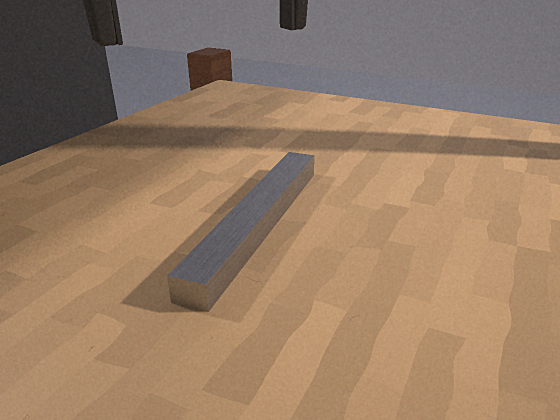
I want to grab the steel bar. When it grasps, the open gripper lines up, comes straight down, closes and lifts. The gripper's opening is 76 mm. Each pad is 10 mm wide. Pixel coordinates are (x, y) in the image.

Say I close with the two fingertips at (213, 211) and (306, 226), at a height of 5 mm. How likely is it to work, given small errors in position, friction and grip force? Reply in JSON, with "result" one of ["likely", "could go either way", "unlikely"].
{"result": "likely"}
